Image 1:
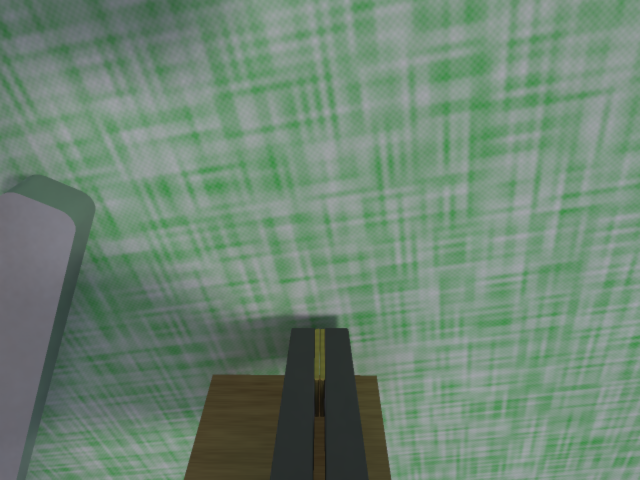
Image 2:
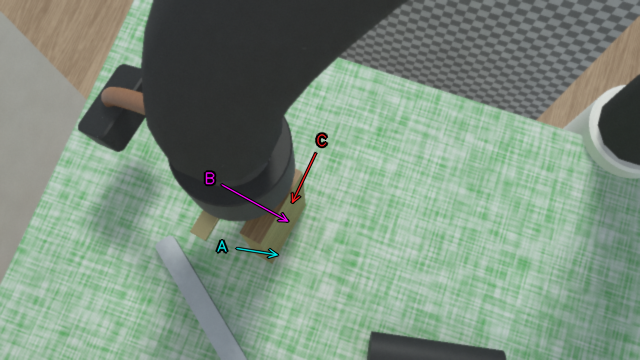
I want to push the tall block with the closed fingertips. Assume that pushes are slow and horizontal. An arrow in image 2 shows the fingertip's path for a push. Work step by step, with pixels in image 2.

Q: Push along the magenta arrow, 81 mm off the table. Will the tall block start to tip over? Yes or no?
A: Center of mass: (276, 217)
Path: (221, 184) to (287, 220)
The push is 81 mm up, and the edge of the base is 9 mm past the center of mass.
Tipping takes table friction over about 0.1, and most tables have more.
Answer: Yes
